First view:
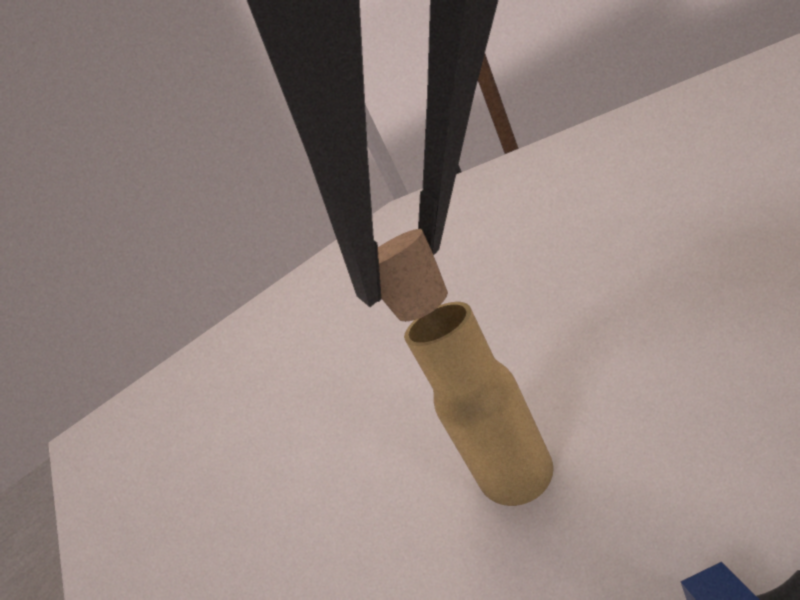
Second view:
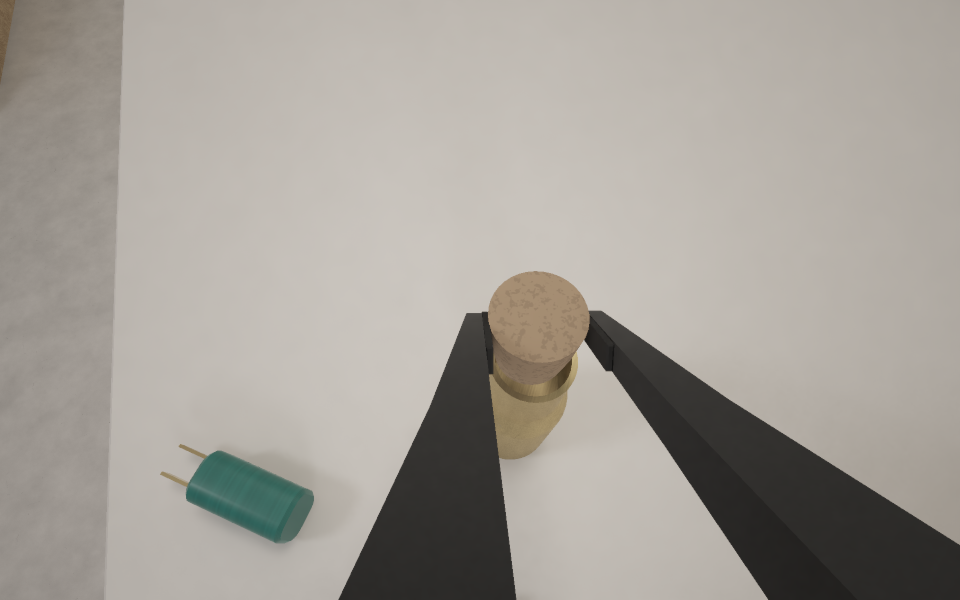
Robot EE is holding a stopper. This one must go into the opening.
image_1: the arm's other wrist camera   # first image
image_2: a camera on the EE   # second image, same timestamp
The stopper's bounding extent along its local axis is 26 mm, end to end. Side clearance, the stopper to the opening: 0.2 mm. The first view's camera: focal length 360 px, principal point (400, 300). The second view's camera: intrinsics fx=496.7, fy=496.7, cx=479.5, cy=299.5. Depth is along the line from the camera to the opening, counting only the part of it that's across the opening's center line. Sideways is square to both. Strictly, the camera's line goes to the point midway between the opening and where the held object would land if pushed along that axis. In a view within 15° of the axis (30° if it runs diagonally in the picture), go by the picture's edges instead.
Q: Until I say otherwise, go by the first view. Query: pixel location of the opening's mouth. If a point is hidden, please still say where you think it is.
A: (436, 322)
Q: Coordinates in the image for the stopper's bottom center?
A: (422, 304)
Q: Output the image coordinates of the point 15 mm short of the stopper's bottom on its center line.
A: (403, 272)
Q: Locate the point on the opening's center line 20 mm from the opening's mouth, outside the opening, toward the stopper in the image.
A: (415, 282)
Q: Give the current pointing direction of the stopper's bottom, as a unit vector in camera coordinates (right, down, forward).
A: [0.49, 0.80, 0.34]
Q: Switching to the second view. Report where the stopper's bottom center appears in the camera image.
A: (529, 350)
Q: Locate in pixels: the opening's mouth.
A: (533, 358)
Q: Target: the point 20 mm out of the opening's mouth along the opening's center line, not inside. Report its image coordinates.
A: (542, 336)
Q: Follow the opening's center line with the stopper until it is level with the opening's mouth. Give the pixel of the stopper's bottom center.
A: (525, 362)
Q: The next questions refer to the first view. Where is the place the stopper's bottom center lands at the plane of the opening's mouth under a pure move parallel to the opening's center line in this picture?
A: (434, 327)
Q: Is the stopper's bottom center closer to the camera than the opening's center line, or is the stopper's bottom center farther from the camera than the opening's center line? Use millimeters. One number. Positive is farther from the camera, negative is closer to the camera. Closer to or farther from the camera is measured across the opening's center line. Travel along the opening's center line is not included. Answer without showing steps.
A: -3
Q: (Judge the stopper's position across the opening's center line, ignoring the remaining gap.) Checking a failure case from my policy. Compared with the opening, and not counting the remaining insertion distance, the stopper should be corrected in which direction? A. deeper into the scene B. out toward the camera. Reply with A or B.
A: A
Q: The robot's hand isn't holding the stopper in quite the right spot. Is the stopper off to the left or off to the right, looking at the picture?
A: It's off to the left.
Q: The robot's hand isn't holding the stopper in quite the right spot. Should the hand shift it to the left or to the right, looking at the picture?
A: It should shift it to the right.
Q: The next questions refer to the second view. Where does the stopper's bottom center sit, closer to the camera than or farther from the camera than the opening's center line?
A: Closer
